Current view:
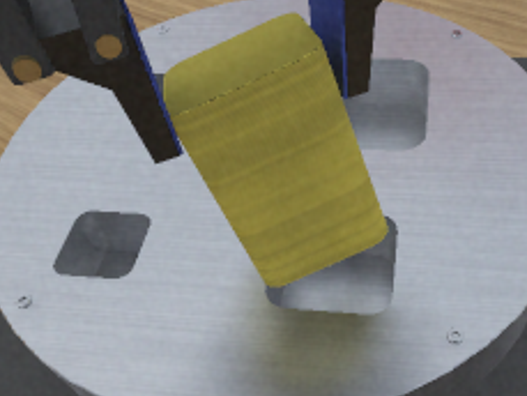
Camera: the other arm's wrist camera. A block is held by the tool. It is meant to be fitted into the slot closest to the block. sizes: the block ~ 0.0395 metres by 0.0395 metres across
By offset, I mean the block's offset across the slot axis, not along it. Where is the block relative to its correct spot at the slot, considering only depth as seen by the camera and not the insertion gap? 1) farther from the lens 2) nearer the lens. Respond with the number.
2

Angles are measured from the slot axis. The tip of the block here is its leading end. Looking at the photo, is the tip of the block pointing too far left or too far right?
It's pointing too far right.

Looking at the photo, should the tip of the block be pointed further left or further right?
It should be pointed further left.

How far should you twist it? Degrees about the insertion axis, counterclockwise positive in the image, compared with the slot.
-24

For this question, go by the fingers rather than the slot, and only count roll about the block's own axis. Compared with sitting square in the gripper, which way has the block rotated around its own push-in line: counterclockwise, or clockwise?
It has rotated clockwise, by 9 degrees.

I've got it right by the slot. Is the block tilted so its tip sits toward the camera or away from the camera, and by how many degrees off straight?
Tip toward the camera, 15°

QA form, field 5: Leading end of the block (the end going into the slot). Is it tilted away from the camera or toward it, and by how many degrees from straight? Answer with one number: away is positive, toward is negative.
-15°

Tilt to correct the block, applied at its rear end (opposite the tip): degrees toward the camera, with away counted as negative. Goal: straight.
15°

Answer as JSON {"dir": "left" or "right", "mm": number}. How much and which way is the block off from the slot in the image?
{"dir": "left", "mm": 5}
